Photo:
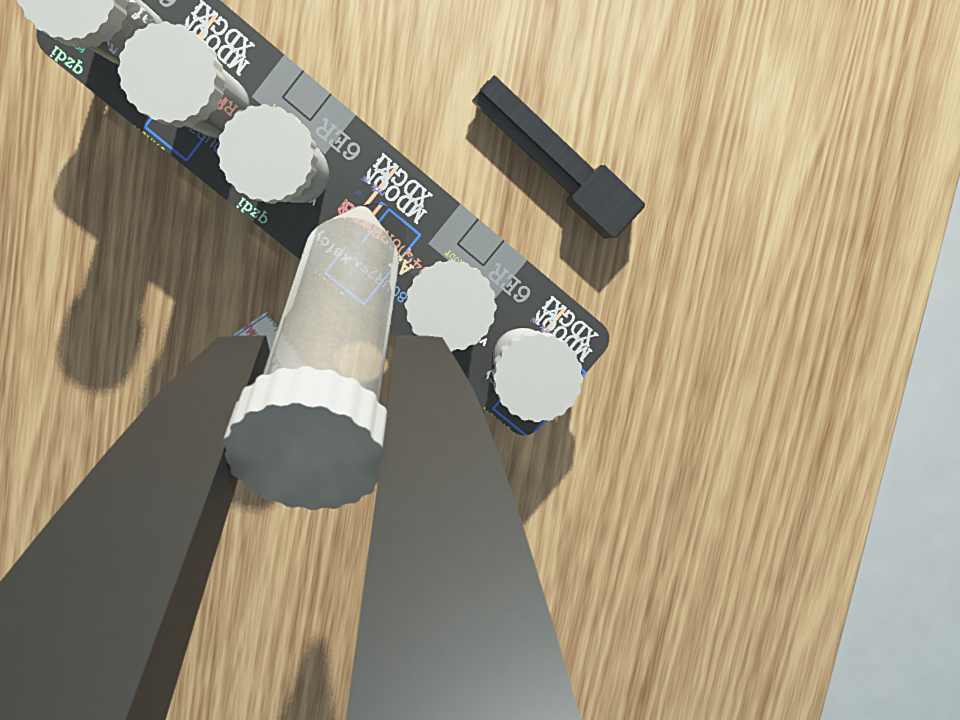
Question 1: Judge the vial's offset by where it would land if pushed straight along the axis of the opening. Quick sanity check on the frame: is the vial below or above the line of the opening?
Above
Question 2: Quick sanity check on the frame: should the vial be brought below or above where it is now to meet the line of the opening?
Below
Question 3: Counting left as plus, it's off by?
-3.4 mm
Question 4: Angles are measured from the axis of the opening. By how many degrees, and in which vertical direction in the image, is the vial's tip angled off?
33° up
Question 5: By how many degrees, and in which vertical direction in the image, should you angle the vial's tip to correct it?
33° down
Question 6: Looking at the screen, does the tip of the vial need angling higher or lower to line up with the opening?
Lower
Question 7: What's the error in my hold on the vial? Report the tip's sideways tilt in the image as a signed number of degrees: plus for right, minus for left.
2°
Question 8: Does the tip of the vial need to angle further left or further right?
Further left
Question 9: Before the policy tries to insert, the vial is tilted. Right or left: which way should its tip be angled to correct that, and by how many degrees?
Left, 2 degrees
